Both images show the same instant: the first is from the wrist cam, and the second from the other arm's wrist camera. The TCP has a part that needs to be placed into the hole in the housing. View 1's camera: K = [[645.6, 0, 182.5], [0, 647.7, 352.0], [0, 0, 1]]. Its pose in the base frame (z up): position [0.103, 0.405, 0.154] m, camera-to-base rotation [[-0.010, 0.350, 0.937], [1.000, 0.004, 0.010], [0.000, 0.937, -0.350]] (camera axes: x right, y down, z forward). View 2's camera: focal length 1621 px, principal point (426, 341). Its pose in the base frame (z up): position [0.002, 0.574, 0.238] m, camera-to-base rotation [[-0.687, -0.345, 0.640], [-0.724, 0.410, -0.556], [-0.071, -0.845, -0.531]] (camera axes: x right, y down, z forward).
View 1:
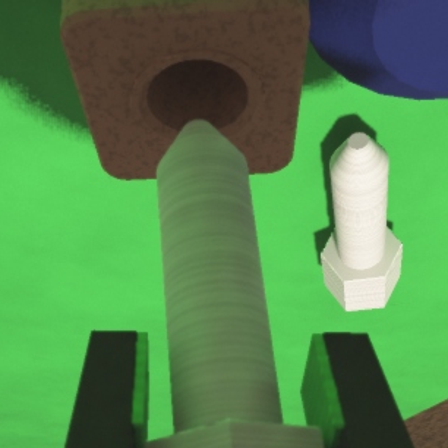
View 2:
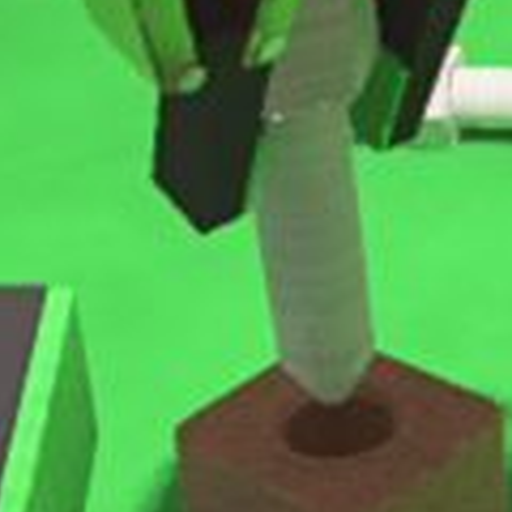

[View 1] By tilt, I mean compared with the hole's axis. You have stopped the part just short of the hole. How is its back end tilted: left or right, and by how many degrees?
Right, 4°

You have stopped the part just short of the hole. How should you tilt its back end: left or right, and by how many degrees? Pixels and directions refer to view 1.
Left, 4°

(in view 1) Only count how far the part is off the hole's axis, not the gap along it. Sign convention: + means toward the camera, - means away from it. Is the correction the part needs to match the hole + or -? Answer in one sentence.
The correction is +.

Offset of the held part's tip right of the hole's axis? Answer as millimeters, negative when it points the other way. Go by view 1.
0.0

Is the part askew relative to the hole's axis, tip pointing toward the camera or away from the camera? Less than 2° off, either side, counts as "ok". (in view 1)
away

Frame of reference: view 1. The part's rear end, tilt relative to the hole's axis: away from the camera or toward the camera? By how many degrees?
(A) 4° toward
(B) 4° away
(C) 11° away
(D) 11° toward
A
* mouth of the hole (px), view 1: (197, 105)
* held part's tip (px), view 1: (197, 130)
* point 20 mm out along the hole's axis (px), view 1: (198, 180)
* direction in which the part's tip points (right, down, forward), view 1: [-0.07, -0.91, 0.41]
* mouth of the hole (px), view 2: (338, 419)
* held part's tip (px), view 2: (332, 393)
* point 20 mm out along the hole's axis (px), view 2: (328, 336)
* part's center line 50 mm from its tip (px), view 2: (302, 183)
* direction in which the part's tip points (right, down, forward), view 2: [0.08, 0.79, 0.61]
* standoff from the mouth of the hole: 6.2 mm
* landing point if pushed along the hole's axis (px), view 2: (336, 418)
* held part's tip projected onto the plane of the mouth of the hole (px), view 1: (197, 108)
